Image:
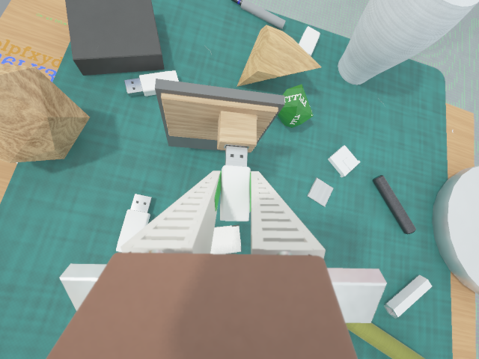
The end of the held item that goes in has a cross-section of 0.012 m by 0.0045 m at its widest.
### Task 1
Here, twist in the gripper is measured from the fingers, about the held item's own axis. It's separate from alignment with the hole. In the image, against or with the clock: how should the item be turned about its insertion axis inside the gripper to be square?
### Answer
against the clock
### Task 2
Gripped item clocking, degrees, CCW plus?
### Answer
-12.6°
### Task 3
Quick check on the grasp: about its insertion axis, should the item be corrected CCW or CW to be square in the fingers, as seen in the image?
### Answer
CCW
